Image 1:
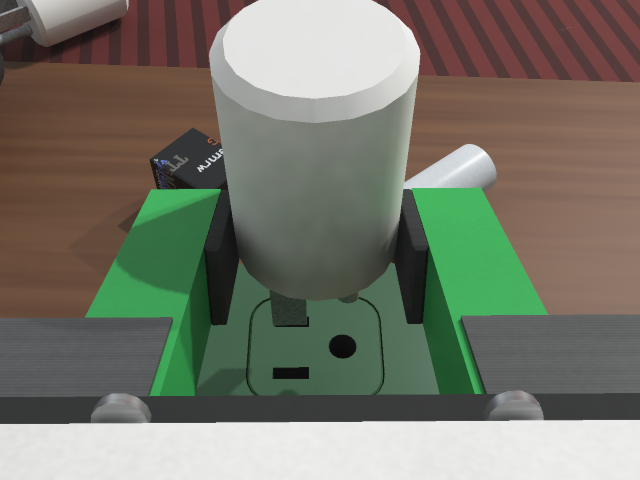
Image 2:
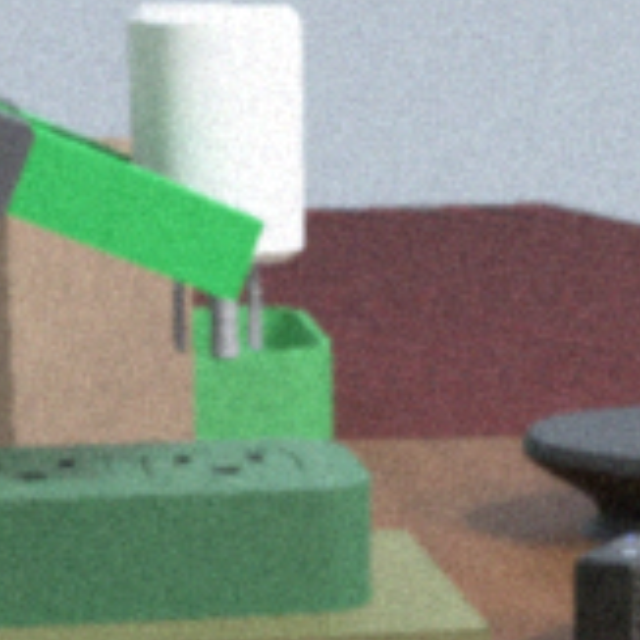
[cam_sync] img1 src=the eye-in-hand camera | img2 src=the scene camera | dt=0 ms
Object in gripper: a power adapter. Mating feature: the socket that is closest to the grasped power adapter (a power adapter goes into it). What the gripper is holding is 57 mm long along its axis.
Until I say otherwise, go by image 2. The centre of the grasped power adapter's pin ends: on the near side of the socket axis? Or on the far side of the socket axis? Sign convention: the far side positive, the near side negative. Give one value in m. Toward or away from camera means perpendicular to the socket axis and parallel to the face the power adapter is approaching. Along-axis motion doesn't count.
0.000
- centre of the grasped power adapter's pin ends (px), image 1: [317, 294]
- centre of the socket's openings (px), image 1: [315, 346]
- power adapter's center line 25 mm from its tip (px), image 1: [316, 207]
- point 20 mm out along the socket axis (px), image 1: [314, 292]
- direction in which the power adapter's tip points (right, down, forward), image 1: [0.00, 0.64, 0.77]
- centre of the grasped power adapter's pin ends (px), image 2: [220, 353]
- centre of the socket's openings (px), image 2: [221, 464]
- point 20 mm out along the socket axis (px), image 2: [219, 348]
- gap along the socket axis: 0.019 m
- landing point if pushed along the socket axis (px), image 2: [222, 464]
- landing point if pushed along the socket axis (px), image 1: [317, 346]
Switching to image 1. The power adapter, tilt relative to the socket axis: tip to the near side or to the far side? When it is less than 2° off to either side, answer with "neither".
neither
